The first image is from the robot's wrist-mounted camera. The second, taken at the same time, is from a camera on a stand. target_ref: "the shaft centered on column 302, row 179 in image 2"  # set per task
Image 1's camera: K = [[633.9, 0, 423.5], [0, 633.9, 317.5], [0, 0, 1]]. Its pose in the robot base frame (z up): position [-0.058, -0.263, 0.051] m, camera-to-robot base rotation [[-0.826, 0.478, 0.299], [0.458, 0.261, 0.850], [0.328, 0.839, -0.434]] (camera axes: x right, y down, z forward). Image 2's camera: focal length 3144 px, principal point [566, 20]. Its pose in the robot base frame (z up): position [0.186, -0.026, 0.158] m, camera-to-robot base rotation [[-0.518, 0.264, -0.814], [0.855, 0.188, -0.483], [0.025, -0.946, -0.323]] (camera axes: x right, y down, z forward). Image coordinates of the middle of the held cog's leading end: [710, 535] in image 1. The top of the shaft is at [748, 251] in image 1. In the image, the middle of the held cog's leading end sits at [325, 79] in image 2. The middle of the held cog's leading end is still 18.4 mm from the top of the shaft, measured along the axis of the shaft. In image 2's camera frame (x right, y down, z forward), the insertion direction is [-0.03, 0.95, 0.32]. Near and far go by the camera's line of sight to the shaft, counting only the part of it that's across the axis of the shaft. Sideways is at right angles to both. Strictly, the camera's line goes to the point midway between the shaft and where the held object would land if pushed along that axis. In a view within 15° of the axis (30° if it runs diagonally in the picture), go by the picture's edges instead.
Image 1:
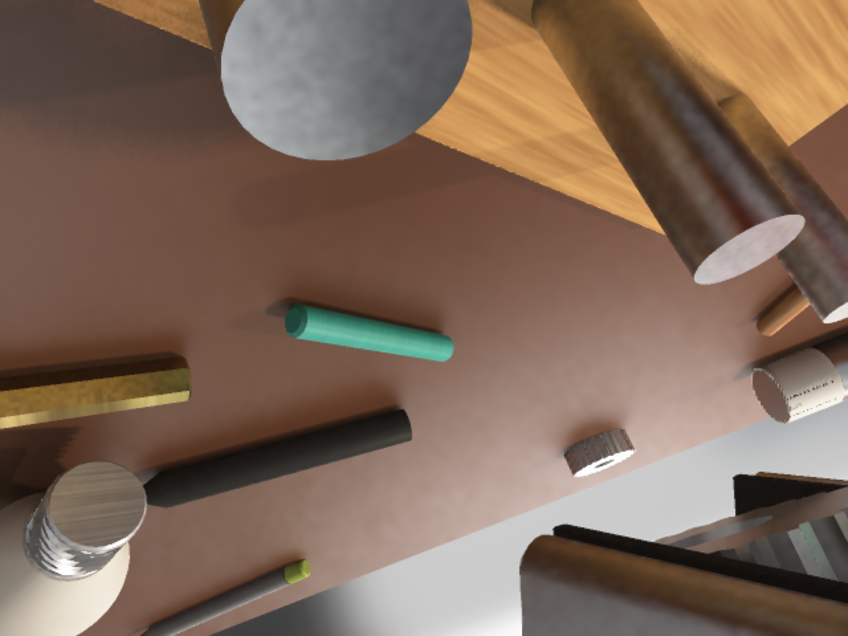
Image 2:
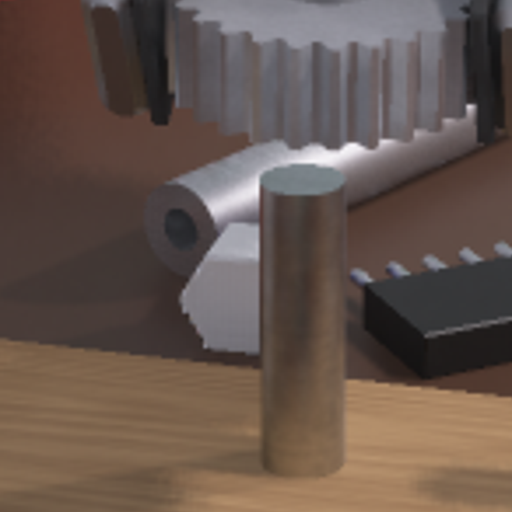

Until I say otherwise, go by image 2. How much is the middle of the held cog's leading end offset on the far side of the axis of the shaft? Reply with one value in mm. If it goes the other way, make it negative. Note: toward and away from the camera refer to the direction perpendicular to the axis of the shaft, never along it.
-19.2

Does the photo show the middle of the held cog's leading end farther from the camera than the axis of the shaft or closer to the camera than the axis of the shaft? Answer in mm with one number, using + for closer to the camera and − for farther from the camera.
+19.2

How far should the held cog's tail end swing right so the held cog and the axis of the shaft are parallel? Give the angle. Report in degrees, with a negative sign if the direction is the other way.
-1

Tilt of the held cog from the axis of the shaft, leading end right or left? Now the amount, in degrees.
left, 1°

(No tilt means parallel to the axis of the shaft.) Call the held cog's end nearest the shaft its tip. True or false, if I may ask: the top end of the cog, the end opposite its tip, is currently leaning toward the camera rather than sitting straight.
True

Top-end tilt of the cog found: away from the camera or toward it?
The top end is tilted 6° toward the camera.
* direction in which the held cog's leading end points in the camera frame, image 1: [-0.29, -0.89, 0.35]
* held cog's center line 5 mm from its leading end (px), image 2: [326, 33]
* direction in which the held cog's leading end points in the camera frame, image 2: [-0.05, 0.91, 0.42]
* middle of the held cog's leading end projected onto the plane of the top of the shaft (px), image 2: [325, 249]
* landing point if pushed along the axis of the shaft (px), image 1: [619, 363]
